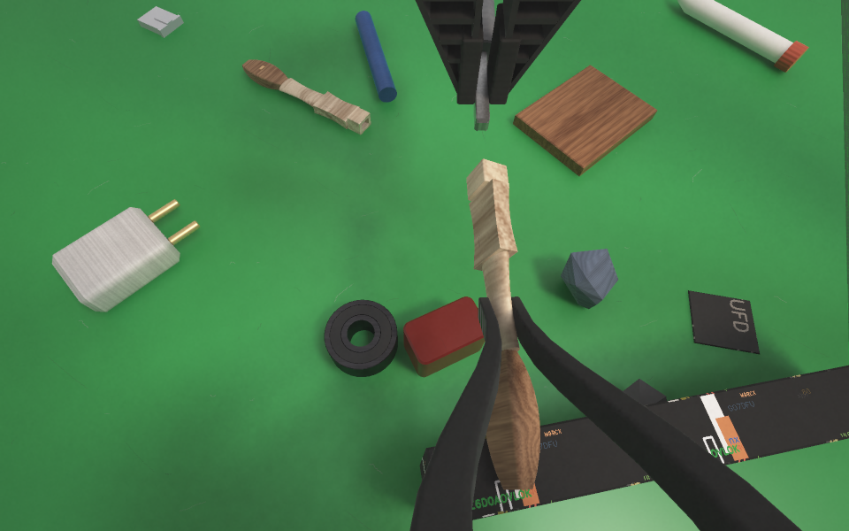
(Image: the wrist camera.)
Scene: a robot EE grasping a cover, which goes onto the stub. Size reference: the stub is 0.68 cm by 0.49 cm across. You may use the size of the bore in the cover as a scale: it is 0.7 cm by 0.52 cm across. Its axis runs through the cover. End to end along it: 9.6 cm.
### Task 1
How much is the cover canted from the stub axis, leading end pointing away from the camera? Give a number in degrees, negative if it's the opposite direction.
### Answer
9
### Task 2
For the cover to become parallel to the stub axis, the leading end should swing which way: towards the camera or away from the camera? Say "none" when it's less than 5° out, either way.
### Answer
Towards
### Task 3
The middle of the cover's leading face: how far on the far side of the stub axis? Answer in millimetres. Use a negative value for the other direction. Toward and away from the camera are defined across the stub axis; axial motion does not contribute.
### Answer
-2.1
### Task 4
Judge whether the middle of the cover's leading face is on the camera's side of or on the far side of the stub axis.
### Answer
Camera's side
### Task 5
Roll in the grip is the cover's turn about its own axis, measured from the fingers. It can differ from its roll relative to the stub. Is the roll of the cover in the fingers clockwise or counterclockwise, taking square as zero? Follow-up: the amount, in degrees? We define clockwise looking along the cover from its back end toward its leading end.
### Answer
Clockwise, 25°
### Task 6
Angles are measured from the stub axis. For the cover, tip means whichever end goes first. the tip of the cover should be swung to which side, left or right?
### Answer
right
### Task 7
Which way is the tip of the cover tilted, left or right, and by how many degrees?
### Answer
Left, 3 degrees
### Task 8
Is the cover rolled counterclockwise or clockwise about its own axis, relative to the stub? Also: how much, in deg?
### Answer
Clockwise, 25°
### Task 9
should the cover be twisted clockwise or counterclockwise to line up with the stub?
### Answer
counterclockwise
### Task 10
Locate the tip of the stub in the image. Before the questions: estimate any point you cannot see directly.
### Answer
(482, 126)
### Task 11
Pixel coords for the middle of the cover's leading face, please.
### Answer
(486, 171)
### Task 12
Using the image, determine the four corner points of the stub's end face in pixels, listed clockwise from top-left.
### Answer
(477, 121), (488, 121), (486, 131), (475, 131)
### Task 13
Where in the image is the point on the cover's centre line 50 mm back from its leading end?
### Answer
(499, 310)
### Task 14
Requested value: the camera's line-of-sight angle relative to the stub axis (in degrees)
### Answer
55°
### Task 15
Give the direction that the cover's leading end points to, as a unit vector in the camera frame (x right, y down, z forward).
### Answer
[-0.02, -0.89, 0.46]
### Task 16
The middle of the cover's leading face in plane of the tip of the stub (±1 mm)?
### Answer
No
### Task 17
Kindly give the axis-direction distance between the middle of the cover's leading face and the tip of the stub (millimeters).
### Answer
19.3 mm
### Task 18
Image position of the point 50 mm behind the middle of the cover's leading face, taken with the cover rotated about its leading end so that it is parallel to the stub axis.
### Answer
(492, 318)
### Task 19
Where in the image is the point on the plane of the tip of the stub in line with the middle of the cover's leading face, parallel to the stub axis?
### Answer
(483, 123)
